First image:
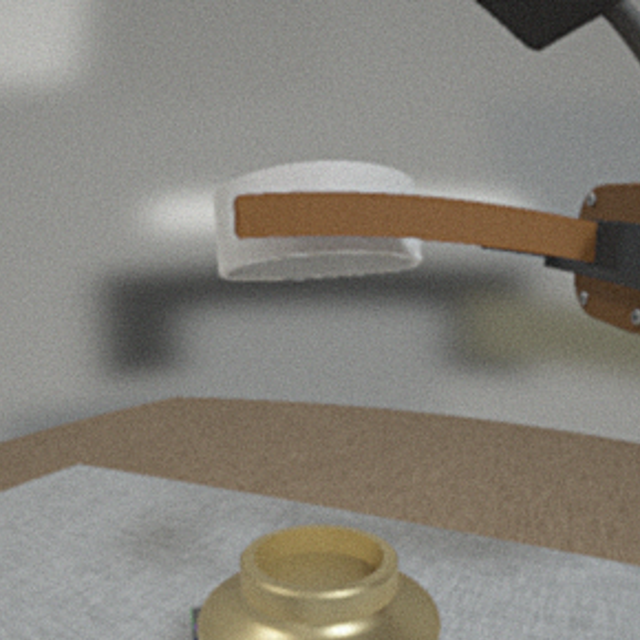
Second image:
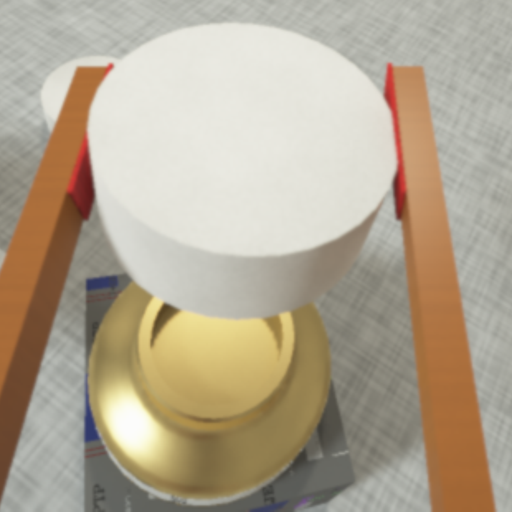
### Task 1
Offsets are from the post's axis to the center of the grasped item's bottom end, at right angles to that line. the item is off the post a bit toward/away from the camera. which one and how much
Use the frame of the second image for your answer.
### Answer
toward, 1.4 mm
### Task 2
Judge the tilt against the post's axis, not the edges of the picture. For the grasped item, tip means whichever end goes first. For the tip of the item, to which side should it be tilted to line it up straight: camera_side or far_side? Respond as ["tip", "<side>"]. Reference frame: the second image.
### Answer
["tip", "far_side"]
